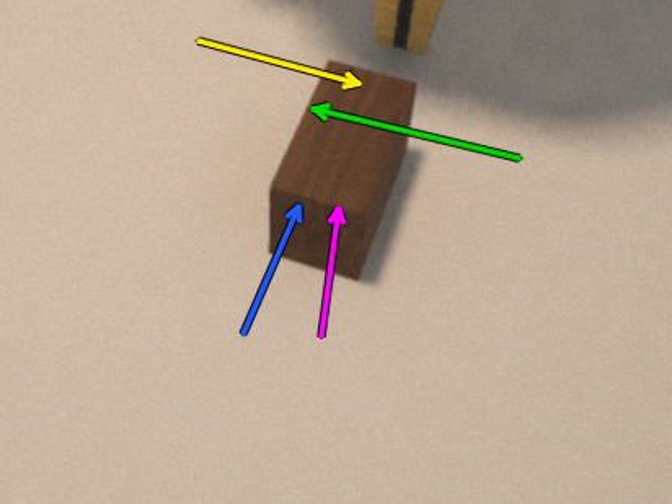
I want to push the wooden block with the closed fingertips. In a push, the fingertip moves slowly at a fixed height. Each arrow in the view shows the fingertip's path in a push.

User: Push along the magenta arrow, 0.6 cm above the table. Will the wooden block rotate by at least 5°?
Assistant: No
